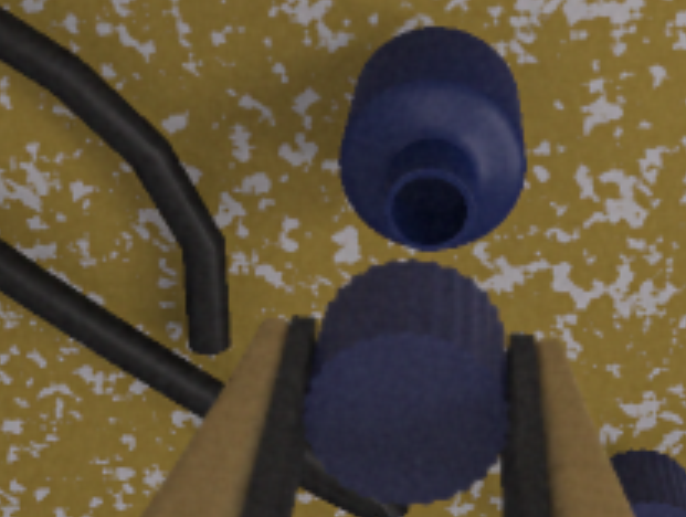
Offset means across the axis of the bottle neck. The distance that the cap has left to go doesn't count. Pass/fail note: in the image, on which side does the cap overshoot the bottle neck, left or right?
Left
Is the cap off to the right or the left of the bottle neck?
It's off to the left.
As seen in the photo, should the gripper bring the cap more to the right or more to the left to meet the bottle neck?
It should bring it more to the right.
